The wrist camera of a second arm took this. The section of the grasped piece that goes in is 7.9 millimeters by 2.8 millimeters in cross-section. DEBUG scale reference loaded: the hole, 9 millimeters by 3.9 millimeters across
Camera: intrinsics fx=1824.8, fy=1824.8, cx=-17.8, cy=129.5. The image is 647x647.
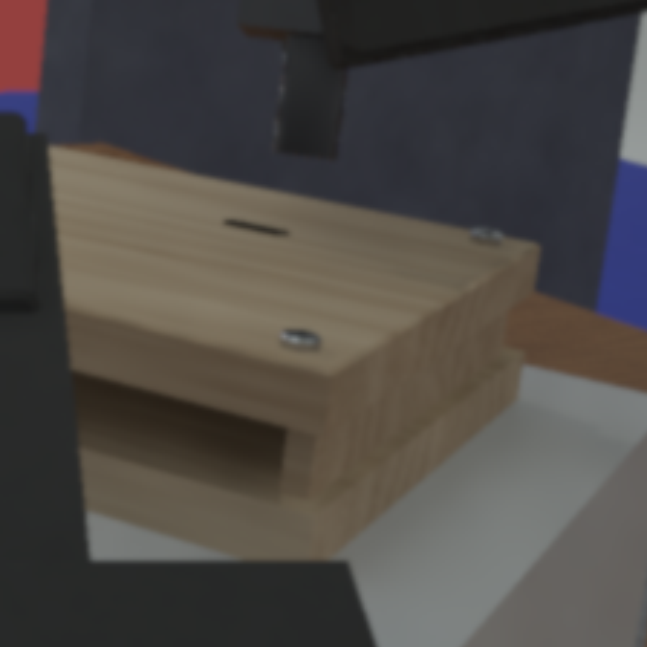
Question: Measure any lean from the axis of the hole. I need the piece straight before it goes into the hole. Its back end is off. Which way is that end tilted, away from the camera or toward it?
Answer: Away from the camera.

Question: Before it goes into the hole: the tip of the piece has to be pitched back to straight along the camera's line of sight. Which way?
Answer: Away from the lens

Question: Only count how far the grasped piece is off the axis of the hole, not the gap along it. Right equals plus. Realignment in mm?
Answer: -4.8 mm

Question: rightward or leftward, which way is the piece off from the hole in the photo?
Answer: rightward
